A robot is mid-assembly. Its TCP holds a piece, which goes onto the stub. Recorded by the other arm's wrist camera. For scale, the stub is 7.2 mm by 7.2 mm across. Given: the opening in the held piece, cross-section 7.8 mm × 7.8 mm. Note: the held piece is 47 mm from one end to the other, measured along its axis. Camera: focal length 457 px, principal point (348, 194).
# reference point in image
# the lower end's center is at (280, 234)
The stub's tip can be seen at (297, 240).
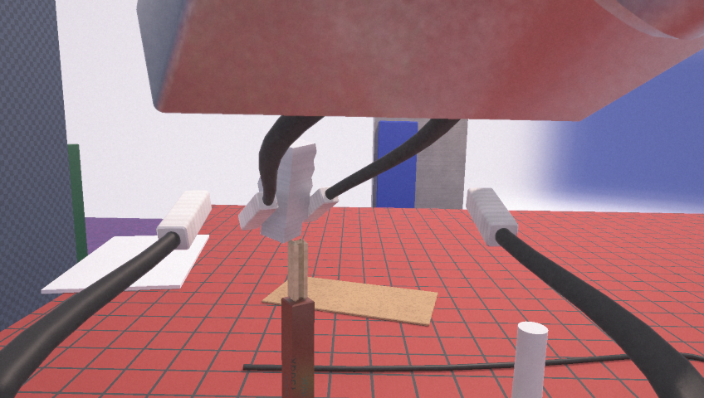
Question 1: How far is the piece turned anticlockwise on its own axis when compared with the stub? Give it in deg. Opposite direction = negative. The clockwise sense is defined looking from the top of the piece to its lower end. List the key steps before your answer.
Across its lower end, its midline runs from (269, 230) to (292, 239)
Matched to the stub, that would run from (274, 228) to (287, 240)
So it's rolled about 27° anticlockwise
Final answer: 27
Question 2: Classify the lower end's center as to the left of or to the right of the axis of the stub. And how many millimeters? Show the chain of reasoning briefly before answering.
Lower end at (280, 234), stub at (297, 240)
Gap along the axis ≈ 1.9 mm
Pushed straight on, it lands at (280, 238)
Its miss has a component of 16.8 px to the left
Scale that way ≈ 2.08 px/mm
Offset = 16.8 / 2.08 = 8.1 mm
Final answer: 8.1 mm left
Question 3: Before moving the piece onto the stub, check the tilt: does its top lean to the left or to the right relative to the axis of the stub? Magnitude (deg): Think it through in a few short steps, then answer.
Lower end at (280, 234)
30 mm back along its center line: (286, 176)
If it were straight, that would be at (280, 173)
The difference has a component of 6.2 px to the right
At about 2.14 px/mm, that's 6.2 / 2.14 = 2.9 mm
Its top leans asin(2.9 / 30) = 6° that way, so its lower end points to the left
Final answer: 6° right
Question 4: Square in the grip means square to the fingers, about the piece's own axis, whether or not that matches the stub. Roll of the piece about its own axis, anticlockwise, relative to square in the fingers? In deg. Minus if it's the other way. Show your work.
Across its lower end, its midline runs from (269, 230) to (292, 239)
Square in the fingers, that would run from (274, 228) to (287, 240)
So it's rolled about 27° anticlockwise
Final answer: 27
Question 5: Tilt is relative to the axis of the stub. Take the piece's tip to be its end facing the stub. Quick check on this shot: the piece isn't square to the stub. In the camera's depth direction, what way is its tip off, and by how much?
Away from the camera, 10°
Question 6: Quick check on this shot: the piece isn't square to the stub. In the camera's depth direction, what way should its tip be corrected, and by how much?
Toward the camera, 10°
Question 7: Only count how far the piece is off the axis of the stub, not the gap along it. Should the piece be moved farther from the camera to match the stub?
No
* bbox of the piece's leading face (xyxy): [259, 226, 301, 244]
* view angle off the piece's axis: 66°
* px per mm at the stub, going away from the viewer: 0.5
